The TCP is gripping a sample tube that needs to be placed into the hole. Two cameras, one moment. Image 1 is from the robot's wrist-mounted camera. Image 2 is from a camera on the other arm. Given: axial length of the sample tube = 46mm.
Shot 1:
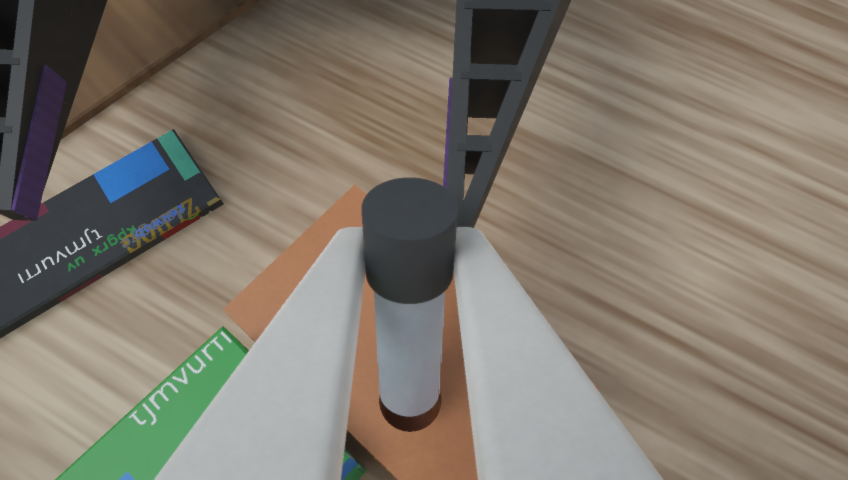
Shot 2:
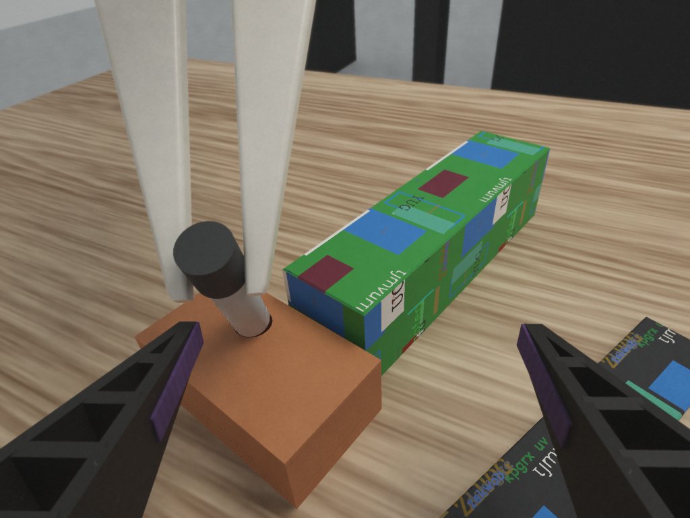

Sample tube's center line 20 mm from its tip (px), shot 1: (409, 324)
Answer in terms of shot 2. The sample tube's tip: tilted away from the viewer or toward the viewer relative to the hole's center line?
Away
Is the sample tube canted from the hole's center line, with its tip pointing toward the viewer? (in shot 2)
No
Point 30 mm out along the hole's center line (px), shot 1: (405, 365)
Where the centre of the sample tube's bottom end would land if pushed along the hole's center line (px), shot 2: (253, 325)
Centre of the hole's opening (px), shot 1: (410, 399)
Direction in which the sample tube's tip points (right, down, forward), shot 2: [0.05, 0.46, 0.89]
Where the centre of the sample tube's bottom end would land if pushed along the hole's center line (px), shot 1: (409, 394)
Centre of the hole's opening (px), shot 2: (253, 323)
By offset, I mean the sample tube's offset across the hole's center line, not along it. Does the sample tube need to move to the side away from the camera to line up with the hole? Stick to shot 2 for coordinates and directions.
Yes
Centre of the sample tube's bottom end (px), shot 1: (409, 392)
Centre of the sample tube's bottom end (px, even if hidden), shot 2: (252, 320)
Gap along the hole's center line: 2.2 mm
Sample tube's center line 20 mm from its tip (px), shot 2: (234, 294)
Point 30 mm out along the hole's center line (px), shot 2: (233, 244)
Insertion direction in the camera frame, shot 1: [0.01, 0.38, 0.93]
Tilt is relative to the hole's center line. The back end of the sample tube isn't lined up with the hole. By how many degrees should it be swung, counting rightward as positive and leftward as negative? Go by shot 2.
+8°
